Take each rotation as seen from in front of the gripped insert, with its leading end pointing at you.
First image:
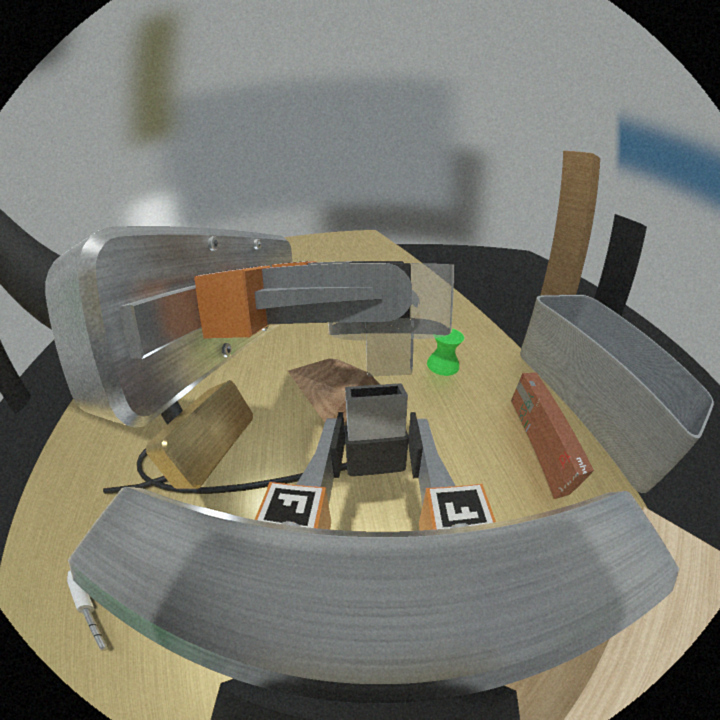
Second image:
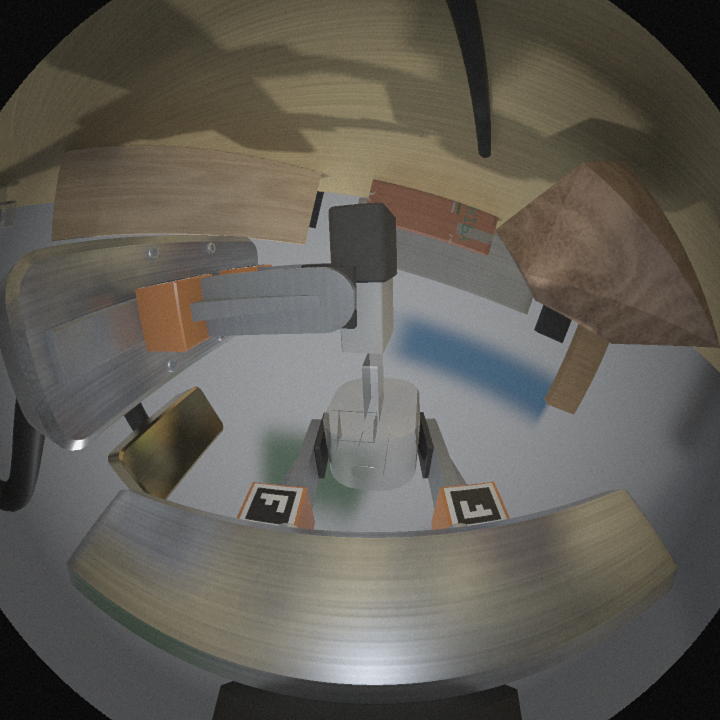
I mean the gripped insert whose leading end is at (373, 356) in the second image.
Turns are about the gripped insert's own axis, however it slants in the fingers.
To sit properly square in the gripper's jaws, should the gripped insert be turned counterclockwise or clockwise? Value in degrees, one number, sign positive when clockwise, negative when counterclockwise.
-7.6
